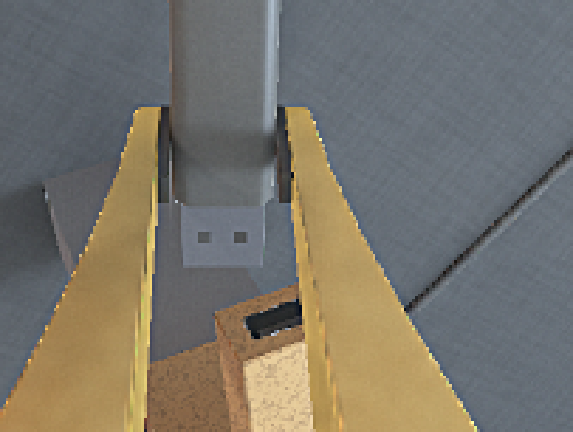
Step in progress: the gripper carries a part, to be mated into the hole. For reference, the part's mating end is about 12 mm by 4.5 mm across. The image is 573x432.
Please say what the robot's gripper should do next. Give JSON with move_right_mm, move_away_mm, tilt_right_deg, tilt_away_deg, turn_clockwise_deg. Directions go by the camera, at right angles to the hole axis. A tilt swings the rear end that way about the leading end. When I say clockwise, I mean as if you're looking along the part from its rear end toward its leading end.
{"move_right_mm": 8.5, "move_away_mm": 3.9, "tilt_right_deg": -7, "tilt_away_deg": -3, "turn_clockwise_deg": -20}
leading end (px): (221, 258)
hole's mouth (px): (284, 316)
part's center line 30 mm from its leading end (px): (223, 80)
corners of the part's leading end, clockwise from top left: (181, 249), (261, 249), (263, 268), (180, 268)
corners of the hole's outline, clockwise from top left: (242, 319), (313, 294), (326, 314), (254, 340)
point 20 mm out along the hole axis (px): (274, 221)
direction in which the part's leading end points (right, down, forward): [0.00, 0.86, 0.51]
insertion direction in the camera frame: [0.12, 0.82, 0.56]
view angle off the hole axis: 45 deg
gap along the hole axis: 17.4 mm
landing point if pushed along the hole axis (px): (233, 340)
